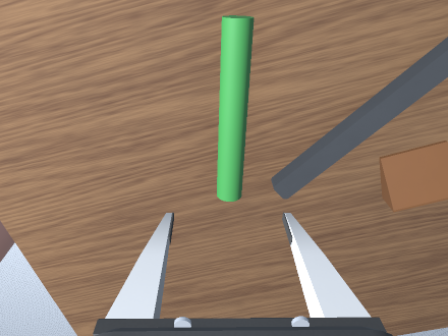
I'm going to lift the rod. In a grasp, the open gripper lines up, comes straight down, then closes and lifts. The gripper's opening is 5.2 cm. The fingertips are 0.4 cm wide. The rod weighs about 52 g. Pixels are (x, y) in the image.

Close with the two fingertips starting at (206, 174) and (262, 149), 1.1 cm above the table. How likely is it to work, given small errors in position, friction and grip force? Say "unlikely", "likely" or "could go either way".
could go either way
